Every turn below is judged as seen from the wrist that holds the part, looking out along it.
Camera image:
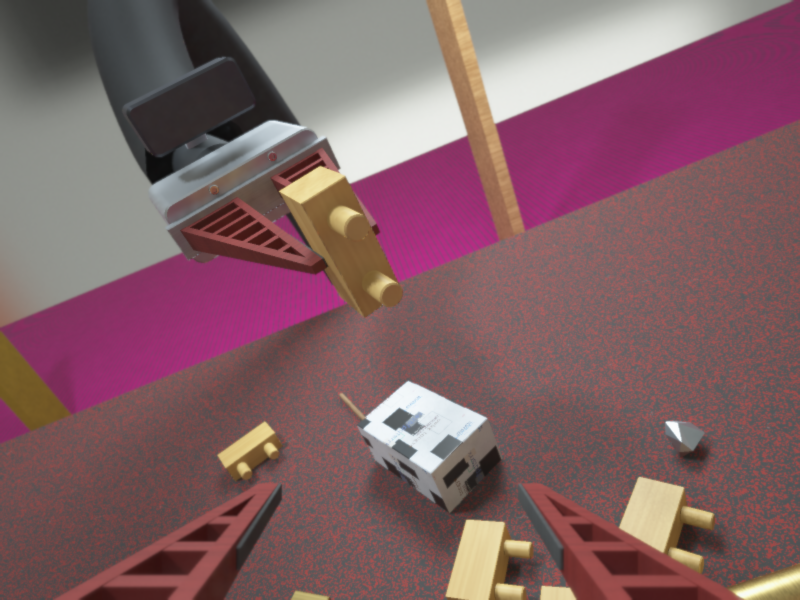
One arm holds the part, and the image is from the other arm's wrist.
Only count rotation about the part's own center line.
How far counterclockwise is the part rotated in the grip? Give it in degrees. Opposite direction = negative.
-1
